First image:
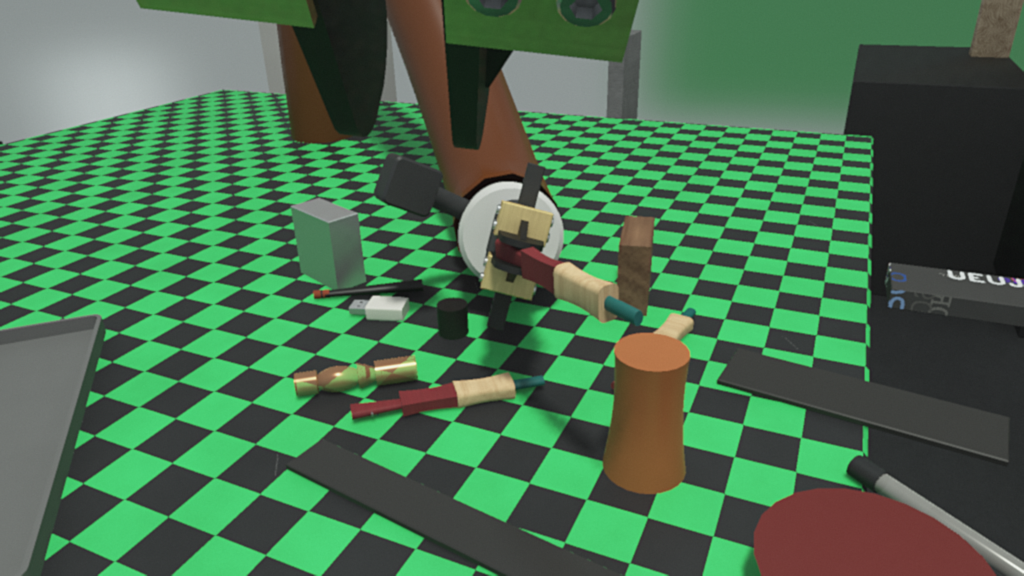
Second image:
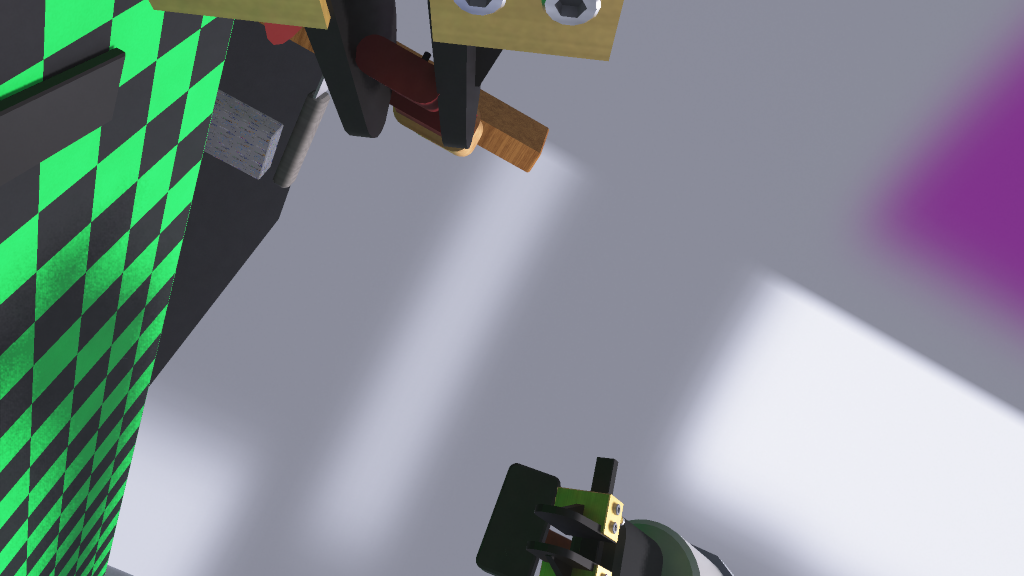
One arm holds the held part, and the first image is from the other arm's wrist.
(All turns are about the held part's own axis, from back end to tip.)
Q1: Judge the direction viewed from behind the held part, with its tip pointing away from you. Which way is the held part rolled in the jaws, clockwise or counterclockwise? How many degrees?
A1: clockwise, 22 deg
